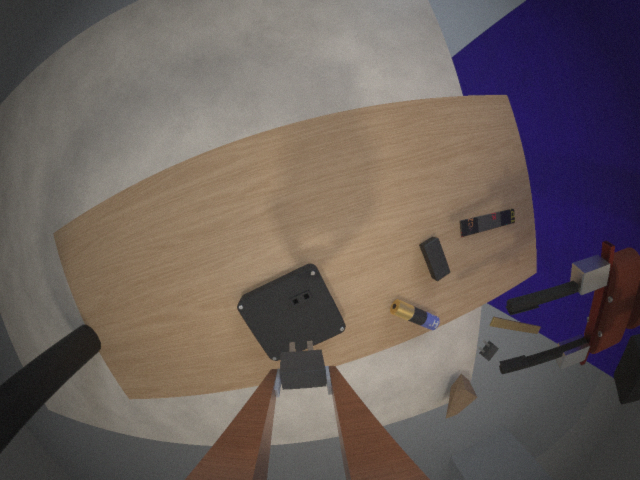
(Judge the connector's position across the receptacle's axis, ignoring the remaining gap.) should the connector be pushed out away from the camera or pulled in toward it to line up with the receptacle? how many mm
pulled in toward the camera, 2.2 mm
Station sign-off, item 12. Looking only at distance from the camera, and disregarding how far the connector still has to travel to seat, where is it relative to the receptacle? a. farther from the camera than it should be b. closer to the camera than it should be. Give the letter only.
a
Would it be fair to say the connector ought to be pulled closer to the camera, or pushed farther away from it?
pulled
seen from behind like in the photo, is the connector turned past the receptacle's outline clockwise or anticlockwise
clockwise
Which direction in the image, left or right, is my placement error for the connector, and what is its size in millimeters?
Left, 2.5 mm
